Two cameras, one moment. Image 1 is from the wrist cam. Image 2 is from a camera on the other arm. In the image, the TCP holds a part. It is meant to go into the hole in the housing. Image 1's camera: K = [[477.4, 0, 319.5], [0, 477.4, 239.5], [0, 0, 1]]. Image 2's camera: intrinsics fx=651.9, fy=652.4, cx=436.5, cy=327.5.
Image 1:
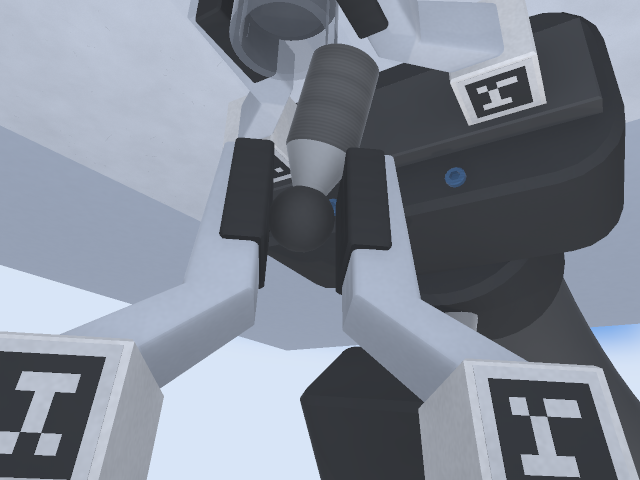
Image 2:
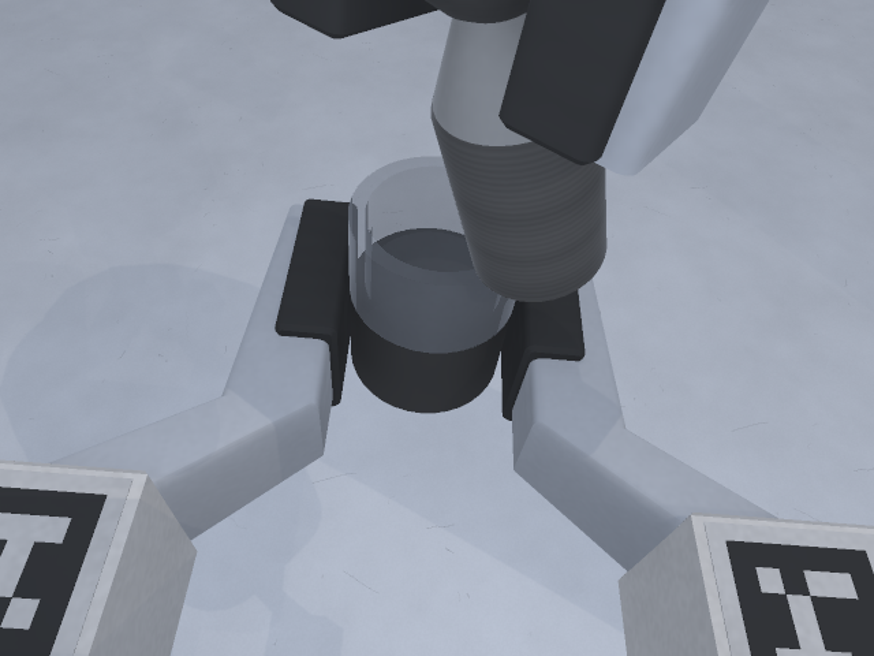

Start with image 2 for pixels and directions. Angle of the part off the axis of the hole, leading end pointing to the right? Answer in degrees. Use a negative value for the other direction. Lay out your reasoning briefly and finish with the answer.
Leading end at [538, 250]
20 mm back along its center line: [510, 67]
If it were straight, that would be at [599, 49]
The difference has a component of 83.8 px to the left
At about 14.39 px/mm, that's 83.8 / 14.39 = 5.8 mm
Its back end leans asin(5.8 / 20) = 17° that way, so its leading end points to the right
So: +17

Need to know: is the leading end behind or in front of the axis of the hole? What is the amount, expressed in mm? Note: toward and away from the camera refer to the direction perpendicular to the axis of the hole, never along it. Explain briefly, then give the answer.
Image 2: leading end at [538, 250], hole at [442, 215]
Image 1: leading end at [346, 64], hole at [283, 41]
Let g be the gap along the axis, d the offset away from image 2's camera, and s the offset to the right in image 2
s ≈ 10.0 mm
In image 2 it looks -2.1 mm out along the axis: 0.74 g + 0.67 d - 0.07 s = -2.1
In image 1 it looks 2.4 mm out along the axis: 0.67 g - 0.65 d - 0.36 s = 2.4
Solving: g = 3.3 mm, d = -5.8 mm
So: 5.8 mm in front

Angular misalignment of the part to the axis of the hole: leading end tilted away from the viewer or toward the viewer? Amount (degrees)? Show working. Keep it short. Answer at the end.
If it were straight, the part would be seen about 47° from end-on
It's seen about 40° from end-on
Its back end leans 47 - 40 = 7° toward the viewer, so its leading end points away from the viewer
So: 7 degrees away

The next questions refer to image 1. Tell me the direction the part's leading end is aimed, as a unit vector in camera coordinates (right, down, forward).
[0.26, -0.94, 0.21]

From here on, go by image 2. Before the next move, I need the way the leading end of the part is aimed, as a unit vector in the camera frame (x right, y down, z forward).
[0.22, 0.54, 0.81]

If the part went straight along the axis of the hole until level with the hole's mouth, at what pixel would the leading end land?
[531, 274]

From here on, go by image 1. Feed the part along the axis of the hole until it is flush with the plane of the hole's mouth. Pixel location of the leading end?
[346, 50]

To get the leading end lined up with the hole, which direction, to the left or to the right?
Left

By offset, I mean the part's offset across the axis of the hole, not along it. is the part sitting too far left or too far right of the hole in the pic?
too far right

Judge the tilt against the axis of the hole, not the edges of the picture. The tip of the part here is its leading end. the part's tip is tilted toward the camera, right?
yes

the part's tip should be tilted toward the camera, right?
no
